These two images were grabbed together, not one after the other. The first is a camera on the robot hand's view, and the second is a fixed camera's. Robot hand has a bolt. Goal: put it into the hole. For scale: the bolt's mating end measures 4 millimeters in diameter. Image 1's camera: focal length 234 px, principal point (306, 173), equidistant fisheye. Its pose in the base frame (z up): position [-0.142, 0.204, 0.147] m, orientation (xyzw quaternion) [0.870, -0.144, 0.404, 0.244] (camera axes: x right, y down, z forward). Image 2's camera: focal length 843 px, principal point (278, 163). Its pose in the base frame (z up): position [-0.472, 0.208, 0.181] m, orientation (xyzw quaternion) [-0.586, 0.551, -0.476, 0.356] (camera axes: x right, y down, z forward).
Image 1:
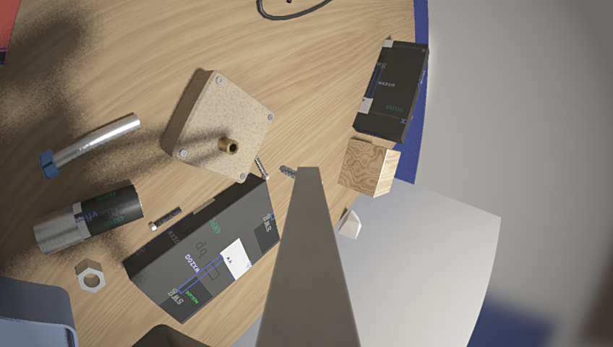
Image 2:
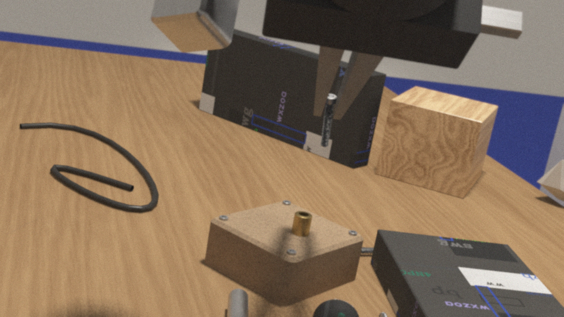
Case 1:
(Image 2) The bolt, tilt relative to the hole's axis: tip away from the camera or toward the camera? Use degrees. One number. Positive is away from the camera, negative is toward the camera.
9.6
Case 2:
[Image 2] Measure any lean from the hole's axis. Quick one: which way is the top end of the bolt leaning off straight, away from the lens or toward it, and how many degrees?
Toward the lens, 9.6°
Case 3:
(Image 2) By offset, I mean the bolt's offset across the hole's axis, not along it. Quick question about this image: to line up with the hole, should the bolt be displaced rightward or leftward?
It should be displaced leftward.
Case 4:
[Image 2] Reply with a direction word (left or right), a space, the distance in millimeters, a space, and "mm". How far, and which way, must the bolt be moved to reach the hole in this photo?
left 3.7 mm
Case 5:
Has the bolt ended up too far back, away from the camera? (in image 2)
Yes
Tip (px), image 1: (282, 168)
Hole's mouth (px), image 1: (233, 147)
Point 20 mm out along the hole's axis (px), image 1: (253, 156)
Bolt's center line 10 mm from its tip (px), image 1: (294, 174)
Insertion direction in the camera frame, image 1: [-0.77, -0.31, 0.55]
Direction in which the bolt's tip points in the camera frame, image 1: [-0.66, -0.30, 0.69]
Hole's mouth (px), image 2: (303, 214)
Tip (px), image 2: (324, 145)
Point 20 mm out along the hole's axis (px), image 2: (310, 176)
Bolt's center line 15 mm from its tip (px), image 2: (327, 117)
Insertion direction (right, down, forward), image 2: [-0.17, 0.94, 0.29]
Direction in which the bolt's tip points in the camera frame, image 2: [-0.09, 0.89, 0.44]
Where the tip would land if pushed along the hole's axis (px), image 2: (311, 211)
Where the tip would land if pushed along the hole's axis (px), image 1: (241, 151)
